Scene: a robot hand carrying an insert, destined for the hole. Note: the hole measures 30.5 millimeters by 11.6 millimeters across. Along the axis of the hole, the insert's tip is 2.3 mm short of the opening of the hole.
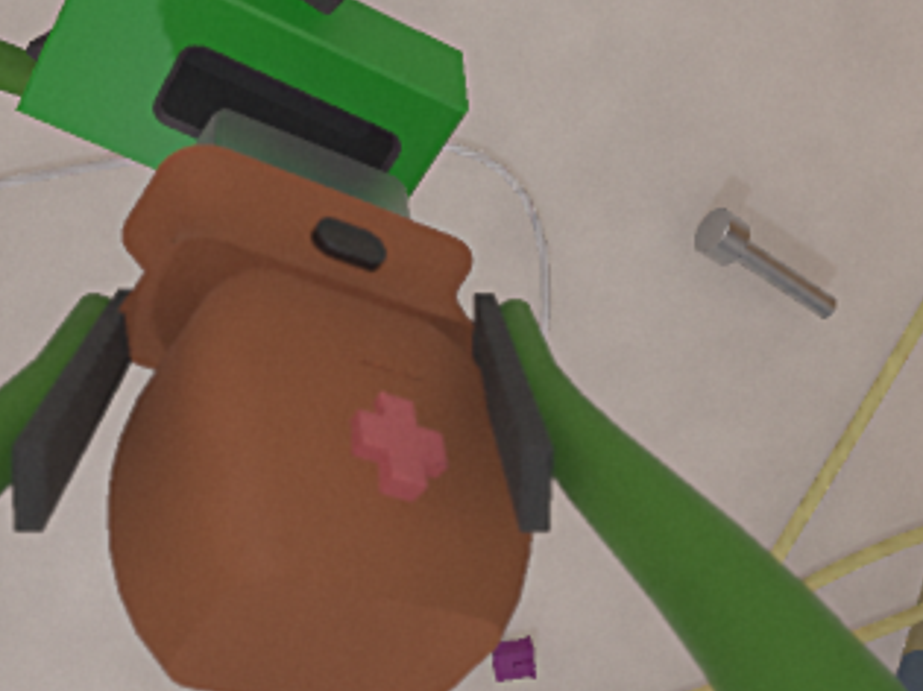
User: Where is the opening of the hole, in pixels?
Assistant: x=278, y=128
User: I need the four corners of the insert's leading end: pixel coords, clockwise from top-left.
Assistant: x=221, y=106, x=401, y=178, x=366, y=225, x=187, y=158
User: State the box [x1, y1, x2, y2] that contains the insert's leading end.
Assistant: [187, 106, 401, 225]
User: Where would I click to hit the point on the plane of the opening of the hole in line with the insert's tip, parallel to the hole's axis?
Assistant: x=298, y=159
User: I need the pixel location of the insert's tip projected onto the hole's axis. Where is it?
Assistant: x=276, y=137
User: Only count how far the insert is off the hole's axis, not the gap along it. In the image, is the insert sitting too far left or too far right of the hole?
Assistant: Right
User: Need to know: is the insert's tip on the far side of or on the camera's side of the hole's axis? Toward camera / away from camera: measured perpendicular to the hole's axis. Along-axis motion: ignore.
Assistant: Far side
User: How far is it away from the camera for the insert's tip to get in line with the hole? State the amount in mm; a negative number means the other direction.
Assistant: -4.4
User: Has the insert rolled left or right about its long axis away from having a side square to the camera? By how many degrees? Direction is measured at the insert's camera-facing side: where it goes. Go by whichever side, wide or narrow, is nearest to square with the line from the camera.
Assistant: 33 degrees right
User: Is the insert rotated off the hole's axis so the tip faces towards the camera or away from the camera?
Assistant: Towards
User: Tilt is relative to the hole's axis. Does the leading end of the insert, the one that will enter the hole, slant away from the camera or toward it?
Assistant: toward
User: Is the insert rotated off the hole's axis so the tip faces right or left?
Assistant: Left
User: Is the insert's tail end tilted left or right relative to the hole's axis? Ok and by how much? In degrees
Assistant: 8 degrees right
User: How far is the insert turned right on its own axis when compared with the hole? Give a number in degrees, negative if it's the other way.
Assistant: 3
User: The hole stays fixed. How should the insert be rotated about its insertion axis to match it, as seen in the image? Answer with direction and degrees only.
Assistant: counterclockwise 3 degrees
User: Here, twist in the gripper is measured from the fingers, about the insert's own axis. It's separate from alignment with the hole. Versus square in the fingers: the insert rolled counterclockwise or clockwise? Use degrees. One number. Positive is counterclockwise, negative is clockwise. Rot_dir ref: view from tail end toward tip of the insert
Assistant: -30
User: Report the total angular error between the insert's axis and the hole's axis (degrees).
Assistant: 9
